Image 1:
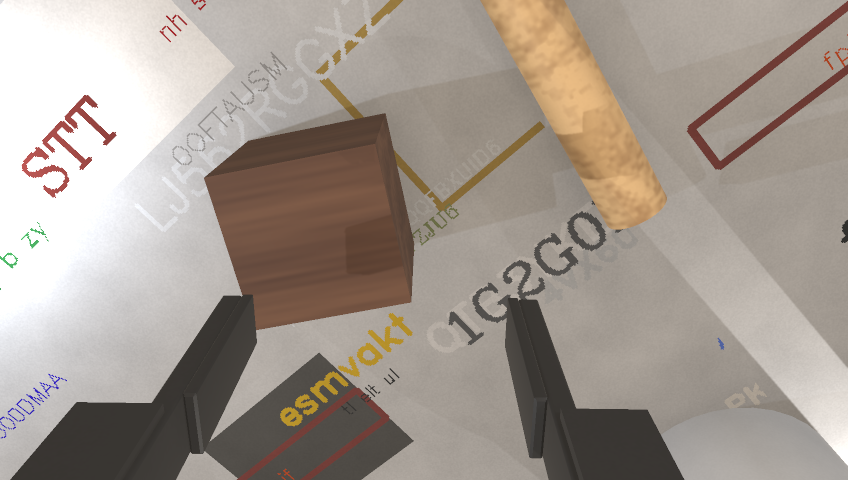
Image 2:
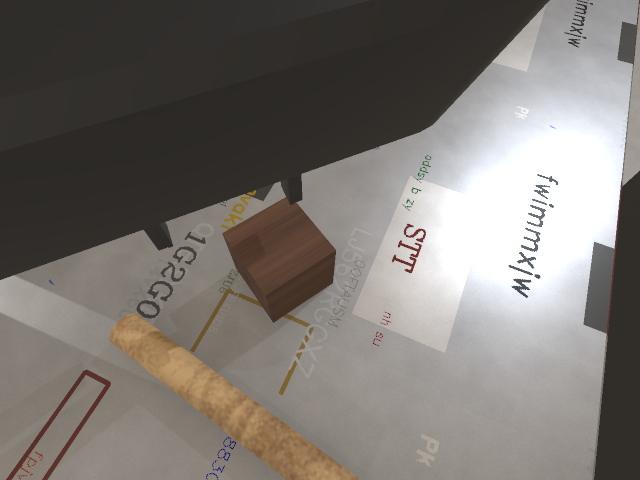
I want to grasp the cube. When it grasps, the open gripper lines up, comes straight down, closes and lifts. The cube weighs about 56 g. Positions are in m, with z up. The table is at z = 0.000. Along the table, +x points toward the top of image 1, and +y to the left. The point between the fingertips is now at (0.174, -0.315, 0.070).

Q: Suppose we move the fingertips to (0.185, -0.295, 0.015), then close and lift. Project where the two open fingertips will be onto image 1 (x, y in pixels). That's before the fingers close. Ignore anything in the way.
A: (230, 205) and (423, 208)

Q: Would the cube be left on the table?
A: No.

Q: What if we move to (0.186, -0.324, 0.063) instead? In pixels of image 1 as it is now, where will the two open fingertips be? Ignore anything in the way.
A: (295, 261) and (542, 264)

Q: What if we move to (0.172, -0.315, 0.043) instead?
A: (279, 279) and (494, 282)

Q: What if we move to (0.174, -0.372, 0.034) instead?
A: (482, 261) and (689, 264)

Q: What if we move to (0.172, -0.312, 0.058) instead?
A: (255, 302) and (487, 305)

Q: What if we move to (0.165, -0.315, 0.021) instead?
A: (295, 269) and (487, 272)

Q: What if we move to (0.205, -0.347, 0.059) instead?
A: (388, 179) and (640, 182)

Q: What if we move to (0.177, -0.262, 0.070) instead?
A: (33, 304) and (285, 307)

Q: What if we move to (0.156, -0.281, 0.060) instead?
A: (143, 360) and (371, 363)
